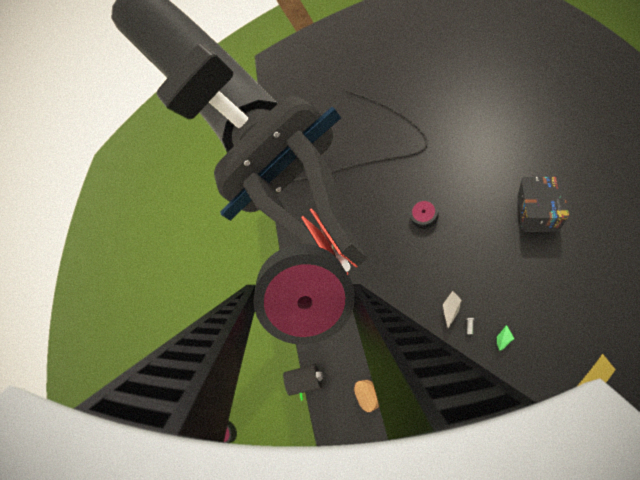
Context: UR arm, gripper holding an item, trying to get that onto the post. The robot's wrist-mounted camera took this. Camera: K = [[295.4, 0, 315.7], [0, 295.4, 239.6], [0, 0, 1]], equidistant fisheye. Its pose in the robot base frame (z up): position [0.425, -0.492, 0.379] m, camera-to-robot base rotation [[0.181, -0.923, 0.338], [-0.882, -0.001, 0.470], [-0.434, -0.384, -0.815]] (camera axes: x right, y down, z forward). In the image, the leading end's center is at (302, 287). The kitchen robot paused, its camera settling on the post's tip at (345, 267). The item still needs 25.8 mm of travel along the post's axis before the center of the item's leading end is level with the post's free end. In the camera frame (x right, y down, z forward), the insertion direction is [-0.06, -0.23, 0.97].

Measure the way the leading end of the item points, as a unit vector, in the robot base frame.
[0.54, 0.56, -0.63]
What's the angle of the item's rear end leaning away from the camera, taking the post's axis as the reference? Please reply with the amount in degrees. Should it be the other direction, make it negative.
+2
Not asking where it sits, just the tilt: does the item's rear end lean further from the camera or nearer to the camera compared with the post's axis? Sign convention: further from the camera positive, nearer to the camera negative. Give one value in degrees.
+2
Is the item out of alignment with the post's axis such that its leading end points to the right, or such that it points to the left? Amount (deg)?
3° left
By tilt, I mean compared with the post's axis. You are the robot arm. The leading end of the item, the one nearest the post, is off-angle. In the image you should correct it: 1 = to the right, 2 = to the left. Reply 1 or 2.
1
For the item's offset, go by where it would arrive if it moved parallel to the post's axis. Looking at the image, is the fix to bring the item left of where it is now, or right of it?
The fix is to bring it right.
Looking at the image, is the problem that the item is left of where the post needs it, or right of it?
It's left of it.
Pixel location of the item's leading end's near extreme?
(290, 245)
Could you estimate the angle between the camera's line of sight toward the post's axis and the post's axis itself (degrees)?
21
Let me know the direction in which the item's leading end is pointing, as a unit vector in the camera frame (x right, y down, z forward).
[-0.12, -0.26, 0.96]
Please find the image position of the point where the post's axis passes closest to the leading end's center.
(354, 285)
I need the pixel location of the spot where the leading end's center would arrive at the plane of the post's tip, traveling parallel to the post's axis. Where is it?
(301, 268)
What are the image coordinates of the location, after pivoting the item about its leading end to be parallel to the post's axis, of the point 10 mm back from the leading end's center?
(302, 297)
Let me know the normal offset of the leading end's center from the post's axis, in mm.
23.3
